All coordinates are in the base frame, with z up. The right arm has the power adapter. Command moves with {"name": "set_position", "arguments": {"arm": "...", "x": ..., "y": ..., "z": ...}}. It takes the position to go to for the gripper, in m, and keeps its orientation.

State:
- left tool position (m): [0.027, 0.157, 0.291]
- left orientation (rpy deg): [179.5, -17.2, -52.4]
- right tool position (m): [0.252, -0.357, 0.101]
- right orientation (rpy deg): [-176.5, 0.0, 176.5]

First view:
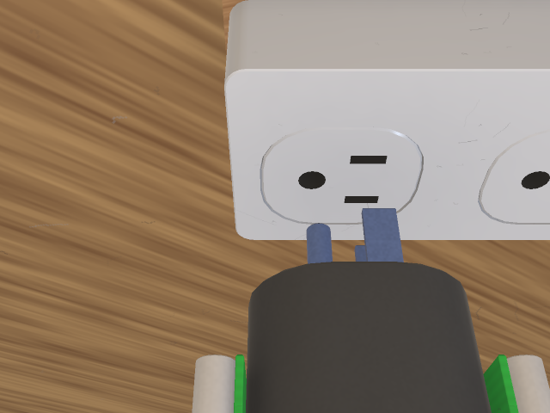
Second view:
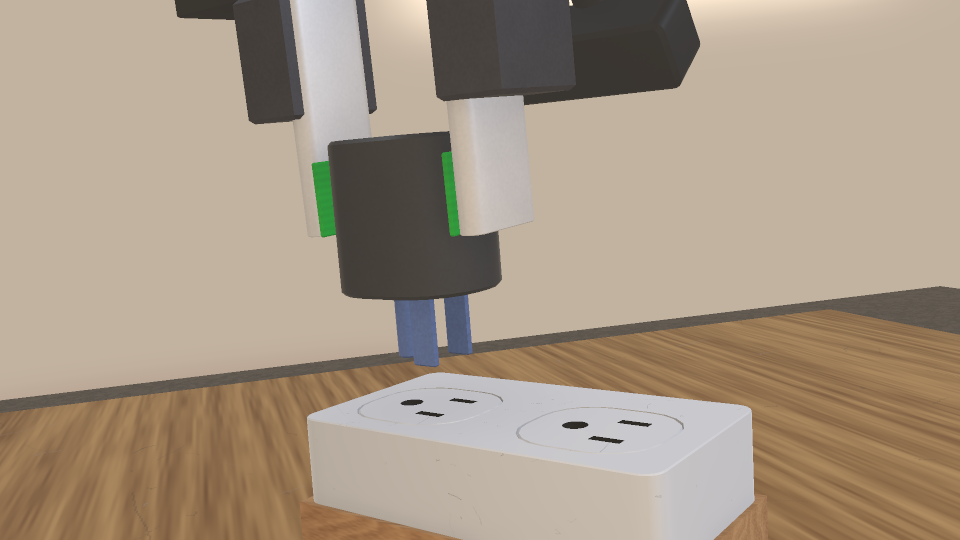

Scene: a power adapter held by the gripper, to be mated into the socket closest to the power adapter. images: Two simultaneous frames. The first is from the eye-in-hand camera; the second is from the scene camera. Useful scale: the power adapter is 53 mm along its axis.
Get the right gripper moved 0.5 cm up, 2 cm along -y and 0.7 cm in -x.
{"name": "set_position", "arguments": {"arm": "right", "x": 0.245, "y": -0.377, "z": 0.106}}
